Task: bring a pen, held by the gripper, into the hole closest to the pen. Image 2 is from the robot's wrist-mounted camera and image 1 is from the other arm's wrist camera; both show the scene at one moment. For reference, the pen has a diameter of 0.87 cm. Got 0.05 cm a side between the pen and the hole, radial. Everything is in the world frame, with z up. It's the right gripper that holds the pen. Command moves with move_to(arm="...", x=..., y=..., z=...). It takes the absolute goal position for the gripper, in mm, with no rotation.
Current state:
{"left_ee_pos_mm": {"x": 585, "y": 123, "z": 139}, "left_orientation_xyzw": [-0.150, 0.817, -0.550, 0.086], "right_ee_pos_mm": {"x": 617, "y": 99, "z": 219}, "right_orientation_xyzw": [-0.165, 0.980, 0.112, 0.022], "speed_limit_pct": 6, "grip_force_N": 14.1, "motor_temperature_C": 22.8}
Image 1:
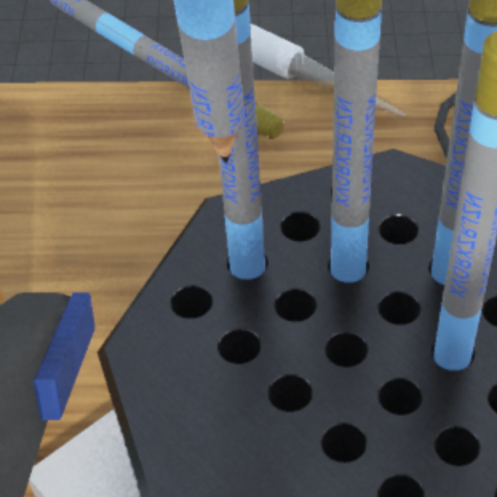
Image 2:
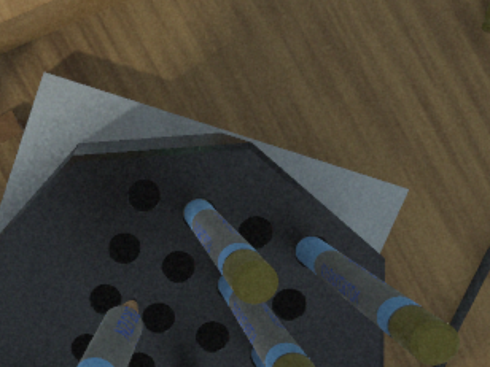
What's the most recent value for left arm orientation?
[-0.150, 0.817, -0.550, 0.086]

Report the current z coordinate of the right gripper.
219
